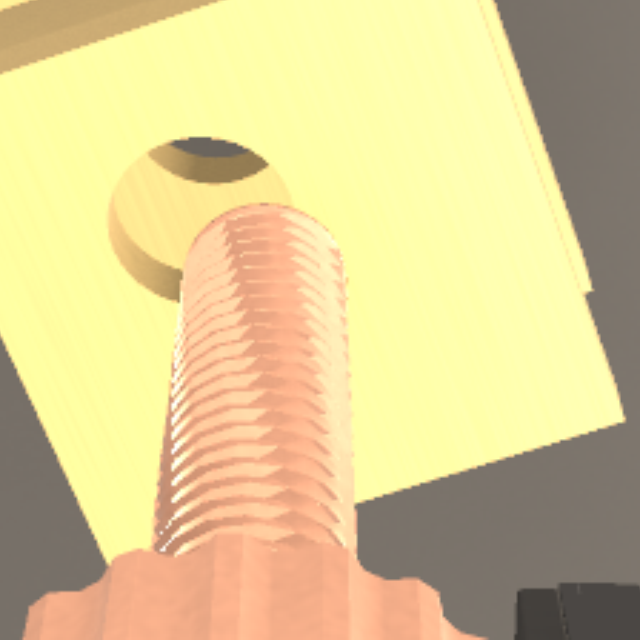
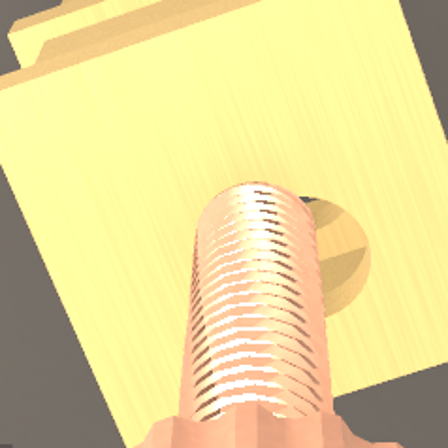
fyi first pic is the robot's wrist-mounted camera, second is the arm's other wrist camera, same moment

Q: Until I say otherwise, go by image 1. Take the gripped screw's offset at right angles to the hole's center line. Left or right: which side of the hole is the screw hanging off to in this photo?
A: right
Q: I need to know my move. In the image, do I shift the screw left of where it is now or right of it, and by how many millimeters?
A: Left of it, 4.8 mm
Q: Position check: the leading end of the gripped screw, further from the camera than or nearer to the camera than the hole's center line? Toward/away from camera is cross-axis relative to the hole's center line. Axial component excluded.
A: Further
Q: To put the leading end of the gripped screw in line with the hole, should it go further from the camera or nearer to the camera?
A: Nearer
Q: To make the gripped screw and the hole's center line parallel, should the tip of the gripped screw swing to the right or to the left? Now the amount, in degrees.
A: 0°
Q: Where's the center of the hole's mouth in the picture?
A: [201, 222]
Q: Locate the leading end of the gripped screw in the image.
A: [264, 273]
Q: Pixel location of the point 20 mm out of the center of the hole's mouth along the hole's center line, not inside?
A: [186, 371]
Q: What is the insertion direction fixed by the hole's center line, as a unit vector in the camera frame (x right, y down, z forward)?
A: [-0.02, -0.35, 0.94]
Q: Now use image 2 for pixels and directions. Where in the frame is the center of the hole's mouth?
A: [302, 260]
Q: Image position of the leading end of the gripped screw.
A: [255, 235]
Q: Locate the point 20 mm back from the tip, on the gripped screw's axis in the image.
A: [255, 344]
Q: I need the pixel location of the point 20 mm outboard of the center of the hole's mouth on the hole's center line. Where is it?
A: [309, 371]
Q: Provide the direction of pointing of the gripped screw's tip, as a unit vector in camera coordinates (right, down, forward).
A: [0.00, -0.29, 0.96]
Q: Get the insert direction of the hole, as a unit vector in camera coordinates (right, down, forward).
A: [0.00, -0.29, 0.96]
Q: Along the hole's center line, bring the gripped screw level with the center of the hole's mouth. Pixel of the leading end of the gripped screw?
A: [255, 229]
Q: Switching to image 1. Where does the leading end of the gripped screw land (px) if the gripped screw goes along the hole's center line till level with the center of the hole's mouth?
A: [265, 263]
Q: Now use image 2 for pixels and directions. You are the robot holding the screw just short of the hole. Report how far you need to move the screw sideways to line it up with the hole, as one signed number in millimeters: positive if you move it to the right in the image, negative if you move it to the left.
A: +4.4 mm
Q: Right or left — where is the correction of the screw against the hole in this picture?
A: Right
